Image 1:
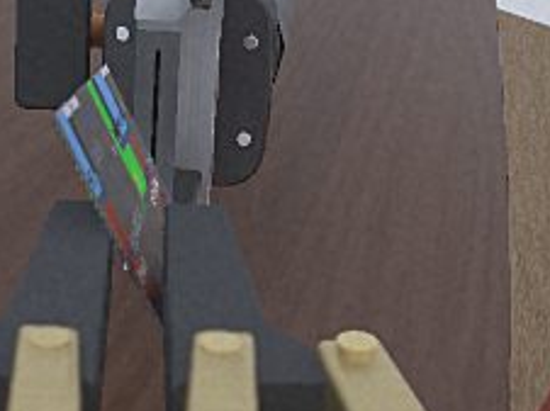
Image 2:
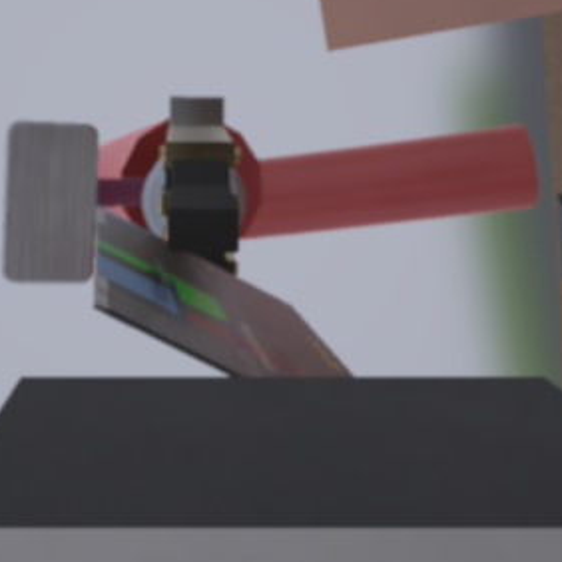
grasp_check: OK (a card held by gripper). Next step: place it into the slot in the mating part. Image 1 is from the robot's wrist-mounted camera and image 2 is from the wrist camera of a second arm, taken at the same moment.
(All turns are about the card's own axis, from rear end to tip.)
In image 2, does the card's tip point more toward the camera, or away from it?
Toward

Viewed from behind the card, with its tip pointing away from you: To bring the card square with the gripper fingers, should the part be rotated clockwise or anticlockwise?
Clockwise
